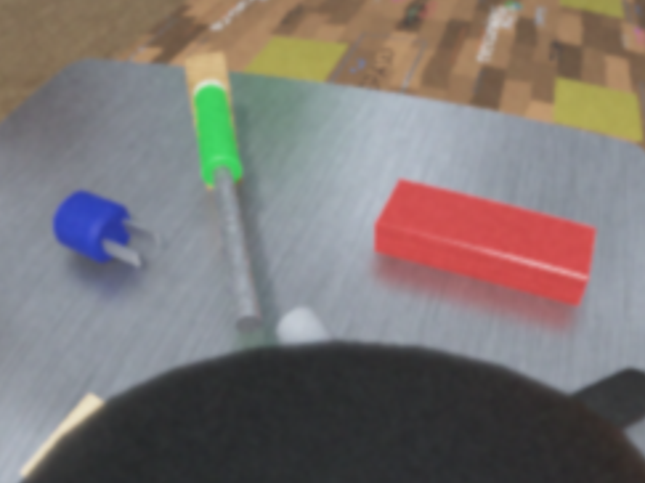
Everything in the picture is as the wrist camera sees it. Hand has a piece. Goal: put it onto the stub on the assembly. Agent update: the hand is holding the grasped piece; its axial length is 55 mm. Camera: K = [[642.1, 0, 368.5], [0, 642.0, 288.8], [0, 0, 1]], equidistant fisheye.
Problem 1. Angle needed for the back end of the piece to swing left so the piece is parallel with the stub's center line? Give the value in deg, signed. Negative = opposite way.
16
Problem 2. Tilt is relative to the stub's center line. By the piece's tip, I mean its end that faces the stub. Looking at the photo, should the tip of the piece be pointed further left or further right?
It should be pointed further right.
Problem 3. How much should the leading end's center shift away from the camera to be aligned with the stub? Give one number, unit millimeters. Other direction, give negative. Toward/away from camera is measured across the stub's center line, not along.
0.4
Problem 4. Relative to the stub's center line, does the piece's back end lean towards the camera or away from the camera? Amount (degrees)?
0°
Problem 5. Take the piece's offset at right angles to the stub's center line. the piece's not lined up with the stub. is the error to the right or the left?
to the right
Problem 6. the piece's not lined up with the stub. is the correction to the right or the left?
to the left
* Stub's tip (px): (248, 324)
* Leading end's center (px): (296, 324)
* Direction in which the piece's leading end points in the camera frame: [-0.52, -0.63, 0.58]
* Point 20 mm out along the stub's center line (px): (261, 386)
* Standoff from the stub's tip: 3.8 mm
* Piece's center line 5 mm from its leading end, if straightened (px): (300, 338)
